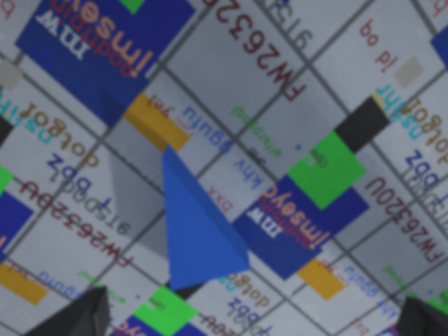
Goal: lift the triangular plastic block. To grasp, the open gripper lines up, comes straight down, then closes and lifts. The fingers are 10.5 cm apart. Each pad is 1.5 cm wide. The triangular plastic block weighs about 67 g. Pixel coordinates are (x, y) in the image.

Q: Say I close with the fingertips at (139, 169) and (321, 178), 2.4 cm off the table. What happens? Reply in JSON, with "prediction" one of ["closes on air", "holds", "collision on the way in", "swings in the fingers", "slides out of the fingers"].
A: {"prediction": "holds"}
